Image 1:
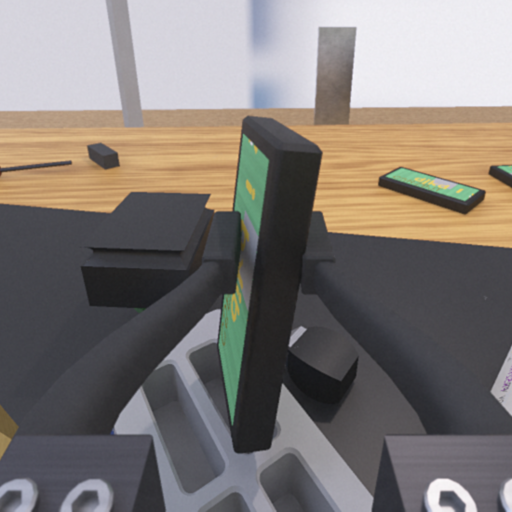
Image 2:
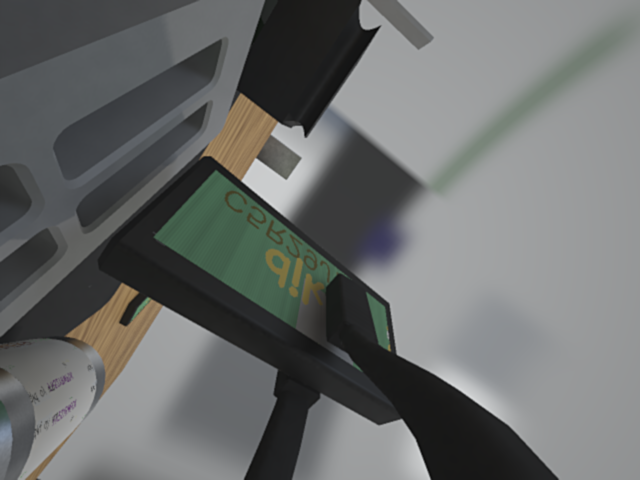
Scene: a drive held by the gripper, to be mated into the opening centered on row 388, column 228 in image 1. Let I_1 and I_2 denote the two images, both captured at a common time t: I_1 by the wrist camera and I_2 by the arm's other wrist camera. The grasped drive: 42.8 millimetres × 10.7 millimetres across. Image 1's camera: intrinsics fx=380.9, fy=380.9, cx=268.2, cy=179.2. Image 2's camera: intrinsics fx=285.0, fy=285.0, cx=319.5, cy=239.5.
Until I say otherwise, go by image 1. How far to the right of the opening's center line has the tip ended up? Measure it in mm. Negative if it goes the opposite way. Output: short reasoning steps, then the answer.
Tip at (239, 391), opening at (228, 388)
Gap along the axis ≈ 7.2 mm
Pushed straight in, it lands at (240, 407)
Its miss has a component of 10.8 px to the right
Scale that way ≈ 2.98 px/mm
Offset = 10.8 / 2.98 = 3.6 mm
Answer: 3.6

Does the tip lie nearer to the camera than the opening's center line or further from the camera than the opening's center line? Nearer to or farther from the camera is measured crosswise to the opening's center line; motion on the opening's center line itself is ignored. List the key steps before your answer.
Image 1: tip at (239, 391), opening at (228, 388)
Image 2: tip at (161, 197), opening at (157, 159)
Let g be the gap along the axis, d the offset away from image 1's camera, and s the offset to the right in image 1
s ≈ 3.6 mm
In image 1 it looks -1.5 mm out along the axis: 0.63 g + 0.78 d - 0.01 s = -1.5
In image 2 it looks 5.3 mm out along the axis: 0.94 g + 0.28 d + 0.17 s = 5.3
Solving: g = 7.3 mm, d = -7.8 mm
Answer: Nearer

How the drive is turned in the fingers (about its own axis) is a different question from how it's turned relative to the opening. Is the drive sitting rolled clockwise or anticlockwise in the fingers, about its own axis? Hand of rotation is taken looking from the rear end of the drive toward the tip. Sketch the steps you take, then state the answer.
Across its tip, its midline runs from (227, 392) to (251, 390)
Square in the fingers, that would run from (227, 390) to (251, 393)
So it's rolled about 14° anticlockwise
Answer: Anticlockwise

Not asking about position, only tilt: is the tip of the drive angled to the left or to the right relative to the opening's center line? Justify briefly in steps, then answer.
Tip at (239, 391)
50 mm back along its center line: (259, 252)
If it were straight, that would be at (234, 262)
The difference has a component of 26.3 px to the right
At about 3.59 px/mm, that's 26.3 / 3.59 = 7.3 mm
Its rear end leans asin(7.3 / 50) = 8° that way, so its tip points to the left
Answer: Left

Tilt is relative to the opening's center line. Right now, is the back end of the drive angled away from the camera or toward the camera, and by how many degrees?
Away from the camera, 6 degrees

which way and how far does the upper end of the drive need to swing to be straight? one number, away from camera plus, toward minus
-6°

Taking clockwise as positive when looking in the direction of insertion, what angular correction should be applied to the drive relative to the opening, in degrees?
-20°
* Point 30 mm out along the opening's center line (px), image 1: (224, 320)
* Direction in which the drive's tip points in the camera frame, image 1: [-0.13, 0.95, 0.27]
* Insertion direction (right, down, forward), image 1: [0.00, 0.92, 0.39]
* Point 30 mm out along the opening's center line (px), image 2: (258, 226)
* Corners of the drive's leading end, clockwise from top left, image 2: (111, 237), (203, 155), (190, 173), (96, 260)
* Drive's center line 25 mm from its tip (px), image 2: (245, 257)
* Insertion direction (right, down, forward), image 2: [-0.80, -0.55, -0.22]
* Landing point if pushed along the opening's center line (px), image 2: (132, 179)

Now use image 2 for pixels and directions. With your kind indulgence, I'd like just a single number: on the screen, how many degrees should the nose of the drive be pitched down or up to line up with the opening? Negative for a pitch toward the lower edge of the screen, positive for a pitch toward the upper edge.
-4°

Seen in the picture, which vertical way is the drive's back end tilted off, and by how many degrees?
Down, 4°

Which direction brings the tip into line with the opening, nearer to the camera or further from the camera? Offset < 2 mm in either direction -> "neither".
Further

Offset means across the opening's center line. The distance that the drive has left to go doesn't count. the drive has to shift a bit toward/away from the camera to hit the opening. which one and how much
away, 4.4 mm
